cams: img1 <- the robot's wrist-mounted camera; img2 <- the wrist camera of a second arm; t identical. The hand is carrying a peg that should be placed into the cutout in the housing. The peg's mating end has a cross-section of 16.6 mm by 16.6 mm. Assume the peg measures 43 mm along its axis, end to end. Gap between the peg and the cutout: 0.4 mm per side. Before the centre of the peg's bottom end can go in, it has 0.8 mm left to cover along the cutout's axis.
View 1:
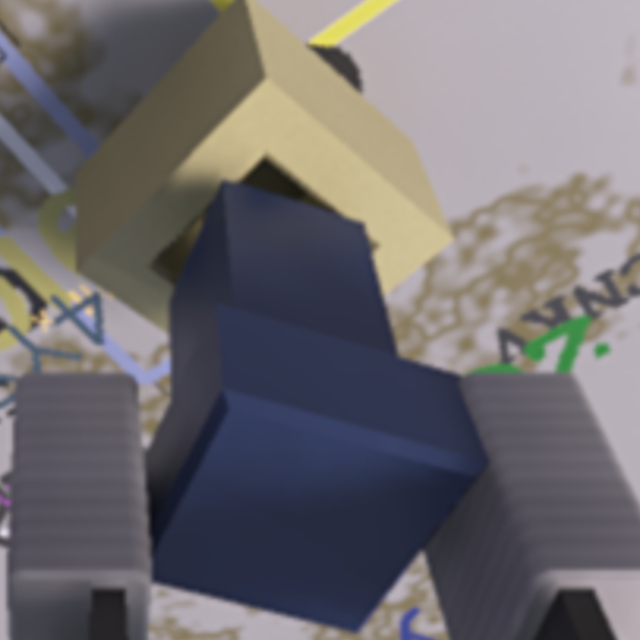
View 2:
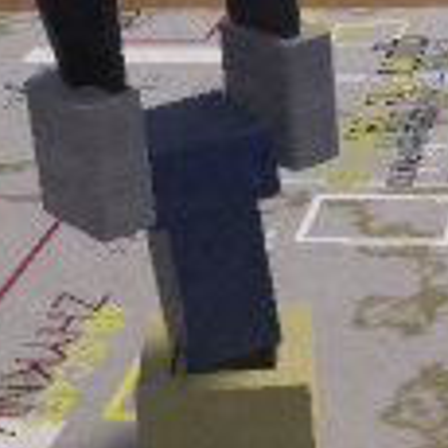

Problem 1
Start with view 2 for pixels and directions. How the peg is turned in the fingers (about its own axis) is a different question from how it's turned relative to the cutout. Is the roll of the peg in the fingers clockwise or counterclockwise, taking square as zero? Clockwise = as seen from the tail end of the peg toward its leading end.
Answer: Clockwise
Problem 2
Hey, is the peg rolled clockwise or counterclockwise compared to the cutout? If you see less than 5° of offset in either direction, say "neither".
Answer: Counterclockwise
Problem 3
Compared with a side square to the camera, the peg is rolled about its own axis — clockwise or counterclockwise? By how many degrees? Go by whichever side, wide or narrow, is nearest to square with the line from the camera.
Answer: Counterclockwise, 14°
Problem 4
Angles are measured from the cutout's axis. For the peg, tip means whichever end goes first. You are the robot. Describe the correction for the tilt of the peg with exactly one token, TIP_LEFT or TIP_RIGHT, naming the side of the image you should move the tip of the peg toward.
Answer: TIP_LEFT
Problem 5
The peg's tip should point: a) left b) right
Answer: a
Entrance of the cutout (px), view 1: (262,256)
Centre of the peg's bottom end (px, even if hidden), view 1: (262,258)
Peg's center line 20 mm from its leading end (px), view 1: (276,366)
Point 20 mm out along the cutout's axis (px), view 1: (286,369)
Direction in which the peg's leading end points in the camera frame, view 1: [0.06, -0.68, 0.73]
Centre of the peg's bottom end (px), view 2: (224,342)
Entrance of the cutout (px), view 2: (226,346)
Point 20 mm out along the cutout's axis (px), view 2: (215,246)
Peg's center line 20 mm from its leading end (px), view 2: (205,242)
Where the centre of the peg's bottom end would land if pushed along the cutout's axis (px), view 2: (225,346)
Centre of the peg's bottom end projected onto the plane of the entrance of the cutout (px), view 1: (261,254)
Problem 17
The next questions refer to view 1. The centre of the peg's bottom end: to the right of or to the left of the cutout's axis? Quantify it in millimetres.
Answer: 0 mm
